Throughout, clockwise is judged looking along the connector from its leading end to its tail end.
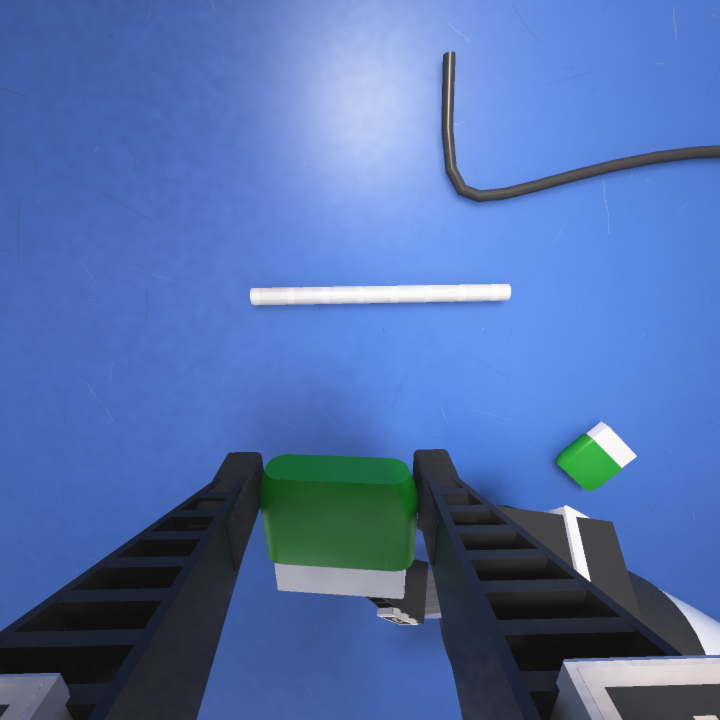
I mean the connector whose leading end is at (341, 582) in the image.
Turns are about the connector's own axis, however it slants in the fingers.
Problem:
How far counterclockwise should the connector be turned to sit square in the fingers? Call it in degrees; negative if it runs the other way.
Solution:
-5
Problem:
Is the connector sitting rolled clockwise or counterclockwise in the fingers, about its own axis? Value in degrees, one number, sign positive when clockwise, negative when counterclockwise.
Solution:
-5
